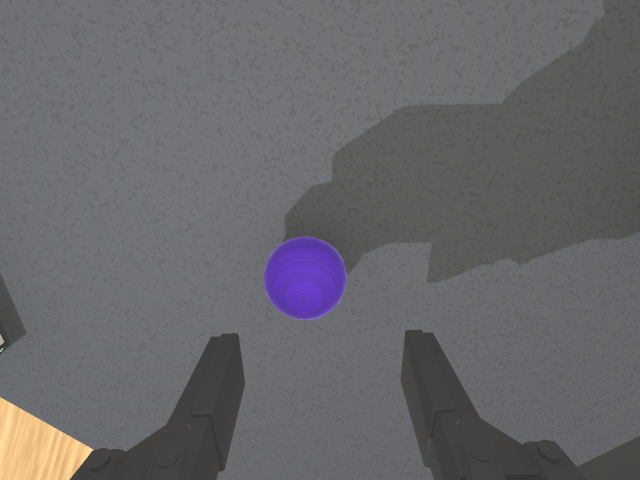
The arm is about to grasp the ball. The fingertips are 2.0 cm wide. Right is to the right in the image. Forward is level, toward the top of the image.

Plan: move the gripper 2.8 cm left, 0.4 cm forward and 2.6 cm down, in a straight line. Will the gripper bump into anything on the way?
Yes.
